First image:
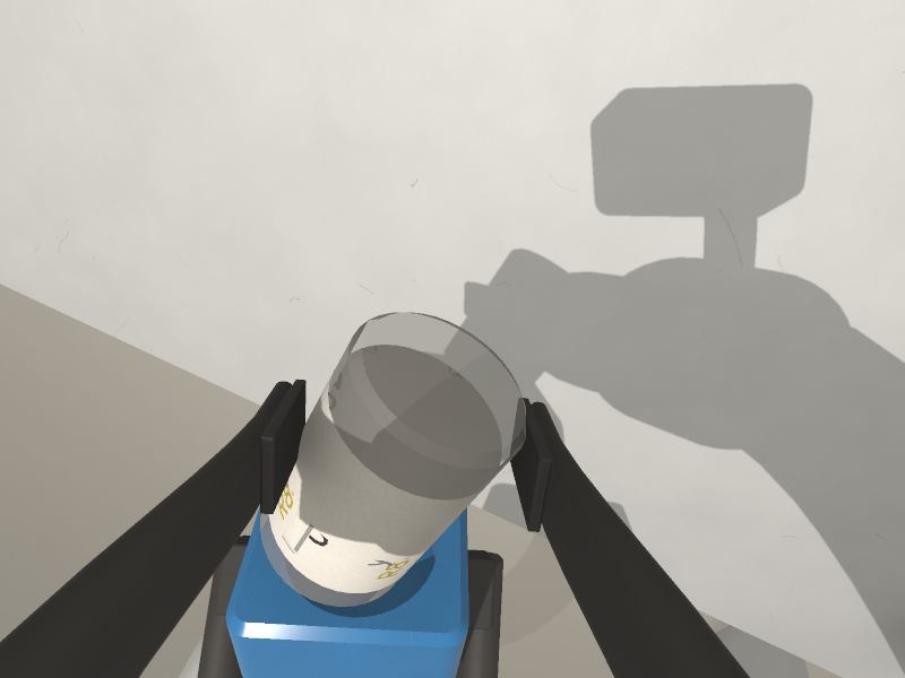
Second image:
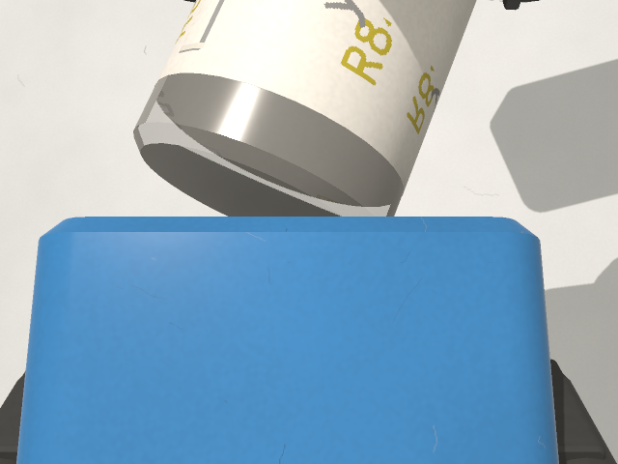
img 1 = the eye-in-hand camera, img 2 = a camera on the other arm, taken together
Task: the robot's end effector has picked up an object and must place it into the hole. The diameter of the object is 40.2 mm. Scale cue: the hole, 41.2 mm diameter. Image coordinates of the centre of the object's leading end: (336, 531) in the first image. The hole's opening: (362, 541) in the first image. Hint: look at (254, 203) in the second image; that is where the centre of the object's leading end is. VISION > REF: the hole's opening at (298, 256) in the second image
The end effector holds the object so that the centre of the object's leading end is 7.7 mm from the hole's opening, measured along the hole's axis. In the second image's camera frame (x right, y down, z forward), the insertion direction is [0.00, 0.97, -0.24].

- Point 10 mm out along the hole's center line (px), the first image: (363, 520)
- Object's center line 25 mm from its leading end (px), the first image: (374, 478)
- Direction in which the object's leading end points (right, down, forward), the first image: [-0.47, 0.68, 0.56]
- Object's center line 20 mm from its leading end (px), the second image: (303, 88)
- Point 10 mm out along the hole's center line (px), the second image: (298, 192)
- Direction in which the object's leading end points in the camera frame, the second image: [-0.37, 0.91, -0.21]
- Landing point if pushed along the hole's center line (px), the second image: (253, 253)
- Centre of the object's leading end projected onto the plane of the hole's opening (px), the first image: (337, 547)
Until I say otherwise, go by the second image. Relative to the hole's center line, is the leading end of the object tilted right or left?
Left
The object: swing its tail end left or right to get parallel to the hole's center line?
Left
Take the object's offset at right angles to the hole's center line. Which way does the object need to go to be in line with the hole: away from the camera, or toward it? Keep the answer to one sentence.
It needs to go away from the camera.
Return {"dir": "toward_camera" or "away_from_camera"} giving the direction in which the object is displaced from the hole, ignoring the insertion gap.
{"dir": "toward_camera"}
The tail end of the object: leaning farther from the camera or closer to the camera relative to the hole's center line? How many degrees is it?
2 degrees closer
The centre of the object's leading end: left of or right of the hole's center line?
Left
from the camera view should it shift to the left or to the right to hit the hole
to the right
